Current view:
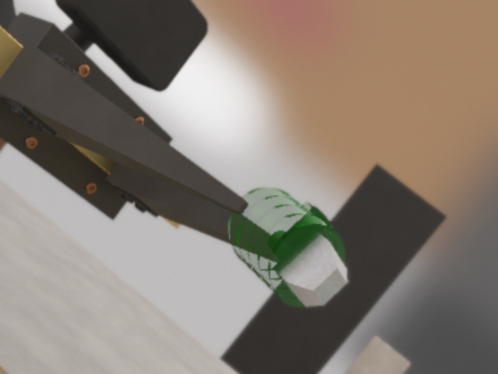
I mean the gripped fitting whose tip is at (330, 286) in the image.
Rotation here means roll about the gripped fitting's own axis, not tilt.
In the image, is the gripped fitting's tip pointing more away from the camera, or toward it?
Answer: Toward
